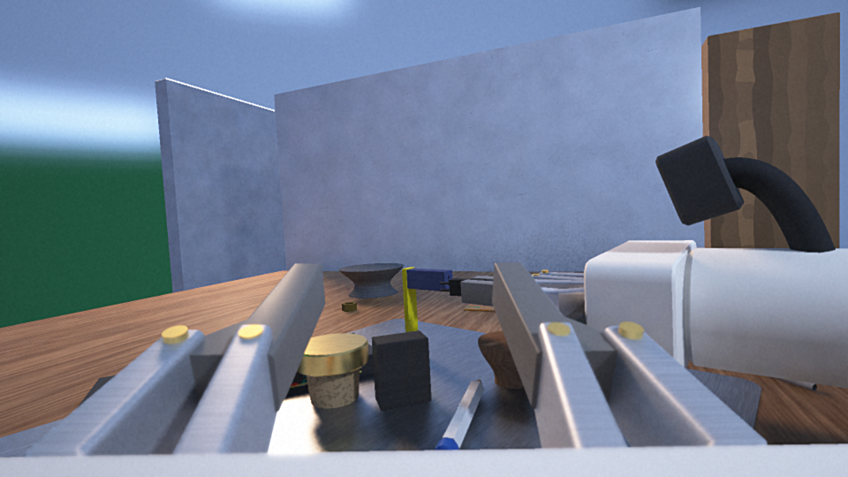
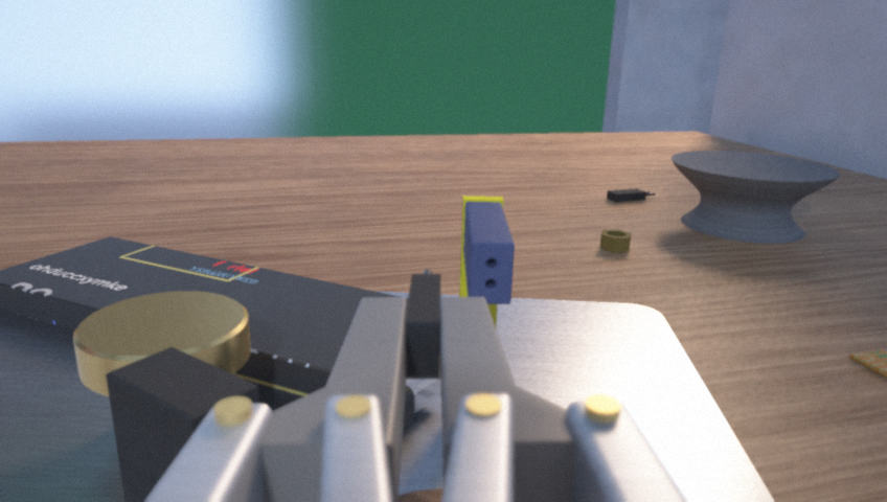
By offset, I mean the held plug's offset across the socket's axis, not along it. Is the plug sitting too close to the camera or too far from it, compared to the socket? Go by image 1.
Too close
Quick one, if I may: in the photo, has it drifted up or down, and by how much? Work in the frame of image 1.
Down, 4.6 mm
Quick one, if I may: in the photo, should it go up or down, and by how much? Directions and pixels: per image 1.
Up, 4.6 mm
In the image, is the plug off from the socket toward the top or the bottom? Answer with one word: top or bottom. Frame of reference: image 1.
bottom
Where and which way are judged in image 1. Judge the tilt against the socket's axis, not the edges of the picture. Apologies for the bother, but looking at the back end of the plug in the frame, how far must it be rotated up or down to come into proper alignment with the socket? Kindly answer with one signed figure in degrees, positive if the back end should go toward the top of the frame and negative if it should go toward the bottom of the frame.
-2°
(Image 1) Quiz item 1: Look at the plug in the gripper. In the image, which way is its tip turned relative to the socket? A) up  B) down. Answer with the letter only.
B
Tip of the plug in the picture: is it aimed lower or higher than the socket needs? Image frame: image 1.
lower
